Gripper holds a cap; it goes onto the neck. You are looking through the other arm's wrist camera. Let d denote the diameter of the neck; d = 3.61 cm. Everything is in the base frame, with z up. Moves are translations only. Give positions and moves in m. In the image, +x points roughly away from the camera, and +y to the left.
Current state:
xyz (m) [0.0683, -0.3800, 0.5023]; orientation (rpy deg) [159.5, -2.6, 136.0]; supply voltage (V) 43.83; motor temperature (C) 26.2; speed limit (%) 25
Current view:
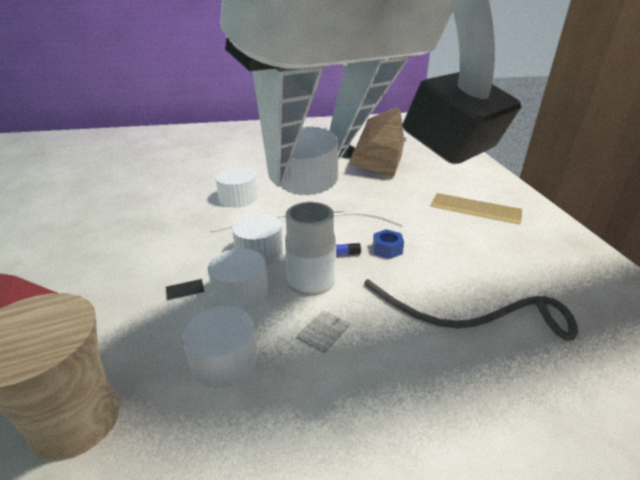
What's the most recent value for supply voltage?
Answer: 43.83 V
